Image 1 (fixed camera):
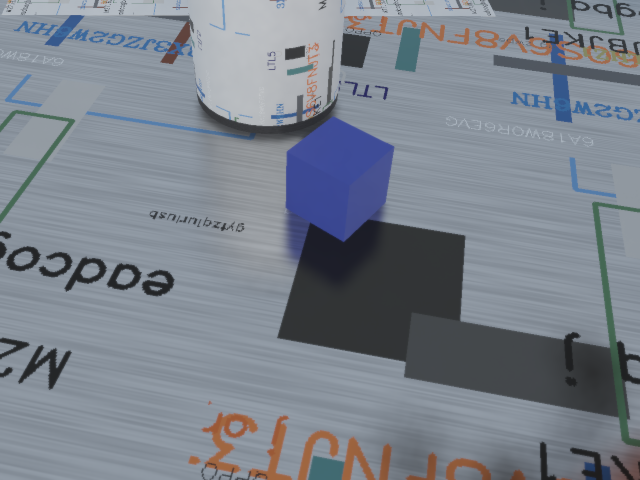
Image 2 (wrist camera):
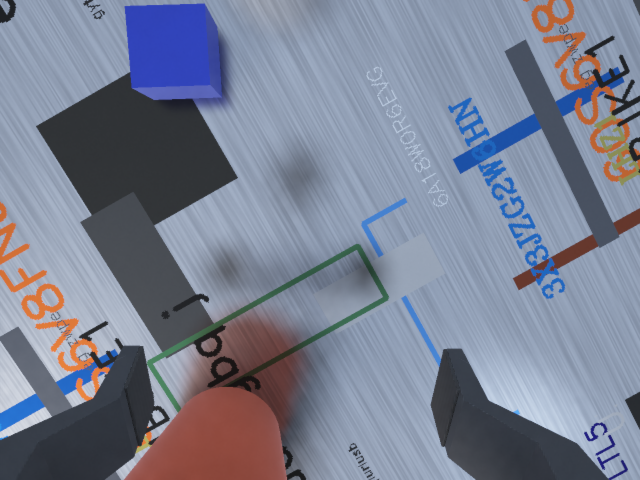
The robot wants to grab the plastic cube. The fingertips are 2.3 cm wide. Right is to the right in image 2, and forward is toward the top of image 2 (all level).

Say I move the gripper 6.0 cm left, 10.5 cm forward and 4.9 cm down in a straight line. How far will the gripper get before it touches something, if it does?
All the way
